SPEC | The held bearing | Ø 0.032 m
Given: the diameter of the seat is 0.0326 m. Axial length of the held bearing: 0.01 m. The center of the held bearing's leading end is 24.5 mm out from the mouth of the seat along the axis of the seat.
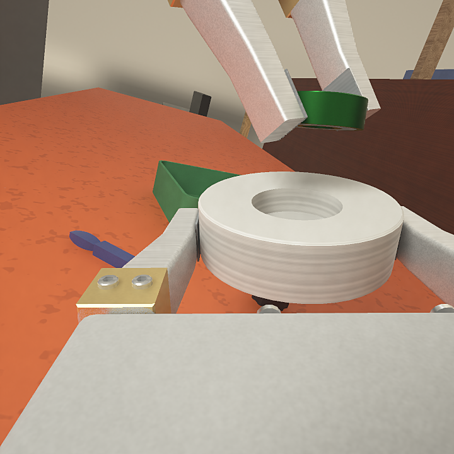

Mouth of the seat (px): (296, 202)
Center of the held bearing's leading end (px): (317, 127)
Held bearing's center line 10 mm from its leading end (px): (321, 98)
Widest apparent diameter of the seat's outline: 91 px
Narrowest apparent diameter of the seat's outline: 32 px
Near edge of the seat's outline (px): (293, 219)
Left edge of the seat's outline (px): (252, 199)
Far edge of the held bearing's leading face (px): (316, 129)
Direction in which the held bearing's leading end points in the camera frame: [-0.08, 0.97, 0.24]
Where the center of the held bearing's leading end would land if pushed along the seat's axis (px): (311, 190)
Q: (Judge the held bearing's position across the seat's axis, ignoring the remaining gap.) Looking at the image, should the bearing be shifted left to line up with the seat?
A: Yes
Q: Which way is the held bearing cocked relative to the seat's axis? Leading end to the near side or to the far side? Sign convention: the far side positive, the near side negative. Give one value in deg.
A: -12
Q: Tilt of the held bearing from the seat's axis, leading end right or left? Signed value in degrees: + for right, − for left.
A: -2
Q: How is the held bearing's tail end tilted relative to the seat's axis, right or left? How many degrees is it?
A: Right, 2°
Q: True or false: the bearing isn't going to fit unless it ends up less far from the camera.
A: True
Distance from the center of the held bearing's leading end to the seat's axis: 16.0 mm
